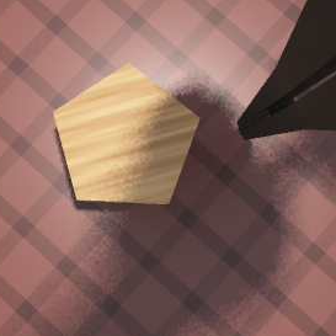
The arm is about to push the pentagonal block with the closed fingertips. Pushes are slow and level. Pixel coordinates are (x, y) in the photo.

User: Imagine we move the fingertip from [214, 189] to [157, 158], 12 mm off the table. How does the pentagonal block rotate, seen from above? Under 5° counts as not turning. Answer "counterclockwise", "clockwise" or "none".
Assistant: none
